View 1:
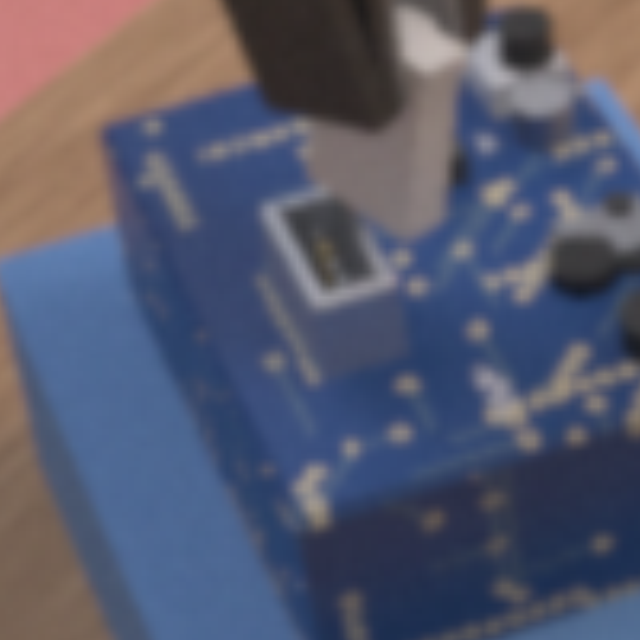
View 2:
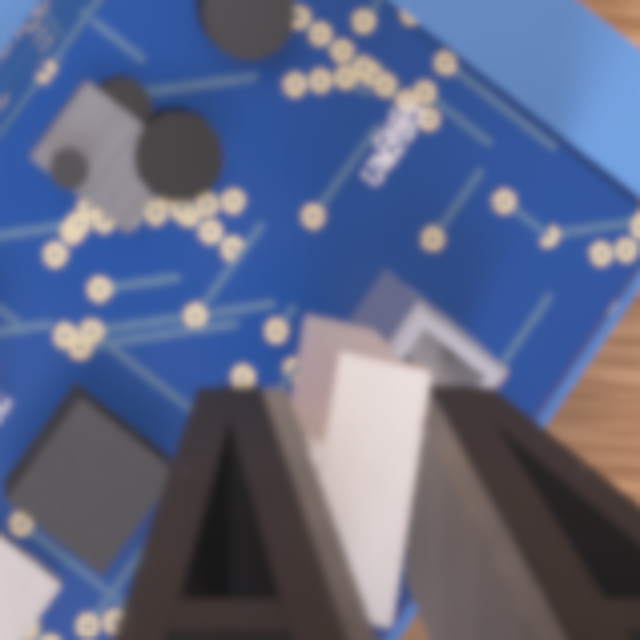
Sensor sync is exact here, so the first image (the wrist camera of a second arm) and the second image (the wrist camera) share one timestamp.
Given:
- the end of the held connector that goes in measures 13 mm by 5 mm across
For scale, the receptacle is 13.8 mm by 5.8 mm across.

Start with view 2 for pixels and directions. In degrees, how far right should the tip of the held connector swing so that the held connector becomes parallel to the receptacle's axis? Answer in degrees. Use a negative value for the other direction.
-7
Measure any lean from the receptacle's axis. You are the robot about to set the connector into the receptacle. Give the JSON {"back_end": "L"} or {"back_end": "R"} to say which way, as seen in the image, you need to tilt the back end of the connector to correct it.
{"back_end": "R"}
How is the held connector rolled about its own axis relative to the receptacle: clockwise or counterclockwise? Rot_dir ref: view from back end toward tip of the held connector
counterclockwise
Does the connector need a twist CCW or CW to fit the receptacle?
It needs a 26° twist CW.
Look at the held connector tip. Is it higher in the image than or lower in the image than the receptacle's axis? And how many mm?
higher, 1.6 mm
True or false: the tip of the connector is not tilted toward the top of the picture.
True
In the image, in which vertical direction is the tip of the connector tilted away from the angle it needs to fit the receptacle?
Down
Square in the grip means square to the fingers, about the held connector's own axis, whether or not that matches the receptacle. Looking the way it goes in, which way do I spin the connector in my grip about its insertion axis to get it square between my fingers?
Counterclockwise
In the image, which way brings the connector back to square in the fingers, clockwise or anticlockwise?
anticlockwise
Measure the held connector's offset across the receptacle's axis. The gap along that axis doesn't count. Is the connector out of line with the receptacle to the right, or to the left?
left
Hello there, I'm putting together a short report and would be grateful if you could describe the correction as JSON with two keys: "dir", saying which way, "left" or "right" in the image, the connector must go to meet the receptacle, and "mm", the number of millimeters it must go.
{"dir": "right", "mm": 5.9}
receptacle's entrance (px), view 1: [327, 242]
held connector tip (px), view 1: [374, 202]
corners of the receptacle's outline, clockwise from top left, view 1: [275, 209], [332, 192], [381, 276], [322, 295]
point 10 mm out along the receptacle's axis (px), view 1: [314, 158]
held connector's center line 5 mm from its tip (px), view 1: [377, 159]
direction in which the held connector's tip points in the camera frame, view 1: [-0.15, 0.85, 0.51]
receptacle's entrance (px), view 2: [400, 430]
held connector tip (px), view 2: [324, 415]
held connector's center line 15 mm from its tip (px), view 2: [353, 467]
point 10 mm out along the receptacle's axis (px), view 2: [444, 486]
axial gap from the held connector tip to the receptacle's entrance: 1.1 mm
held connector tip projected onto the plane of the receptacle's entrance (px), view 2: [320, 410]
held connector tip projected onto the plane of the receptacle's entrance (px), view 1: [375, 211]
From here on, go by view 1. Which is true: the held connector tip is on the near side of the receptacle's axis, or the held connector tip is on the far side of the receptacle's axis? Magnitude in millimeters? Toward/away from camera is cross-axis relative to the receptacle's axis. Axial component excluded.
far side, 3.6 mm
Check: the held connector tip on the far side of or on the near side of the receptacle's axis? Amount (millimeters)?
far side, 3.6 mm
